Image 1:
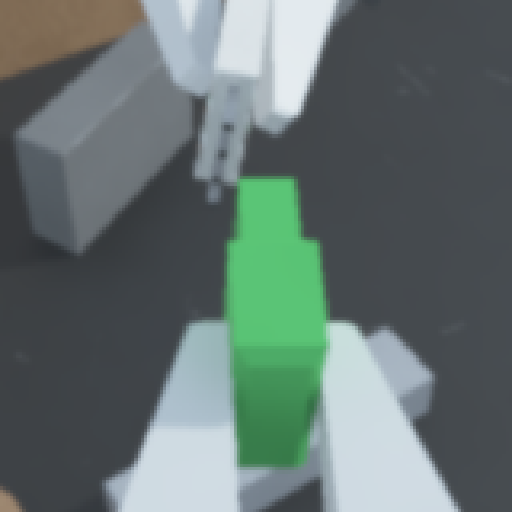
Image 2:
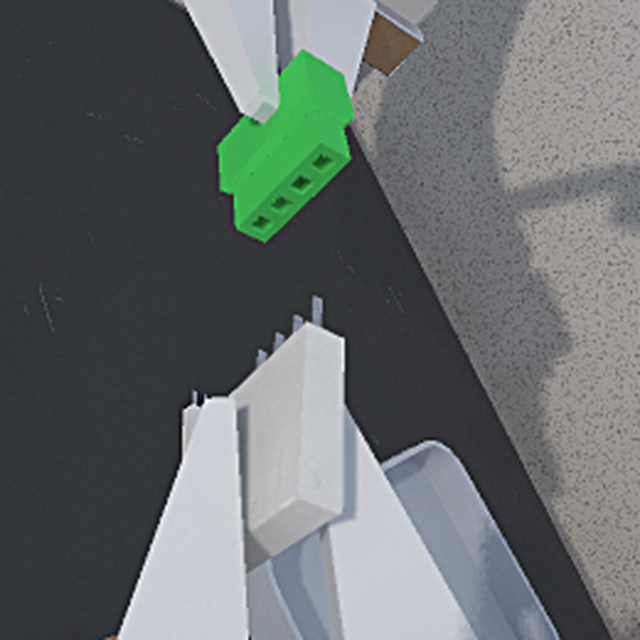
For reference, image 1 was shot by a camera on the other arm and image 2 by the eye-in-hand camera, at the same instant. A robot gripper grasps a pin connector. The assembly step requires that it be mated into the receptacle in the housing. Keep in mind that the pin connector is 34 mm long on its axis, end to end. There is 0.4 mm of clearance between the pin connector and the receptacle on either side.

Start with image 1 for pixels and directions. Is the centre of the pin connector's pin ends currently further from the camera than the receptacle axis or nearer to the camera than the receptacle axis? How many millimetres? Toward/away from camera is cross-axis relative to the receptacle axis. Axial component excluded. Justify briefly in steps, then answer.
Image 1: tip at [219, 167], receptacle at [260, 238]
Image 2: tip at [286, 328], receptacle at [291, 195]
Let g be the gap along the axis, d the offset away from image 1's camera, and s the offset to the right in image 1
s ≈ -4.6 mm
In image 1 it looks 9.9 mm out along the axis: 0.79 g - 0.62 d - 0.01 s = 9.9
In image 2 it looks 19.7 mm out along the axis: 0.67 g + 0.48 d - 0.57 s = 19.7
Solving: g = 19.3 mm, d = 8.7 mm
=> Further, 8.7 mm
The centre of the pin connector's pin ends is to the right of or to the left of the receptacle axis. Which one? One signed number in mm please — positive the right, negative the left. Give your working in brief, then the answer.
Tip at [219, 167], receptacle at [260, 238]
Gap along the axis ≈ 19.2 mm
Pushed straight in, it lands at [224, 282]
Its miss has a component of 38.5 px to the left
Scale that way ≈ 8.28 px/mm
Offset = 38.5 / 8.28 = 4.6 mm
=> -4.6
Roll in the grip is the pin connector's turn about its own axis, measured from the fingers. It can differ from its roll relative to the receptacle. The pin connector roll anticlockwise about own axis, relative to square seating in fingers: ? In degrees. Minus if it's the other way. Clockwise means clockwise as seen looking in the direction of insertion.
-29
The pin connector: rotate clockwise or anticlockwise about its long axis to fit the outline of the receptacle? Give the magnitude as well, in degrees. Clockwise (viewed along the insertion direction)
Clockwise, 6°
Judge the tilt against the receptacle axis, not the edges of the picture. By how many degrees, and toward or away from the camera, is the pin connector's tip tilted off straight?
4 degrees, toward the camera.
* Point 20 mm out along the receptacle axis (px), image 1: [251, 117]
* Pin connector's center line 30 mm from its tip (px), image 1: [240, 34]
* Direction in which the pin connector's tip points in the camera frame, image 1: [-0.17, 0.69, -0.71]
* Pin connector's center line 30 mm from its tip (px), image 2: [273, 506]
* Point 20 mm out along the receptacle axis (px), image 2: [305, 288]
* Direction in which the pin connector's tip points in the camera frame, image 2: [0.15, -0.70, 0.70]
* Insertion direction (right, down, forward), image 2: [0.00, -0.73, 0.69]
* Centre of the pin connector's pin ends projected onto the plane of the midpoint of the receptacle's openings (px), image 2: [275, 239]
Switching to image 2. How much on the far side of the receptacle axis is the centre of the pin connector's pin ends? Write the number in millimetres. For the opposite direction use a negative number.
9.2
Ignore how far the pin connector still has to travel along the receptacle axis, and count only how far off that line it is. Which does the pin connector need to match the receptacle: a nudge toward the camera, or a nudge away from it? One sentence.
It needs a nudge toward the camera.
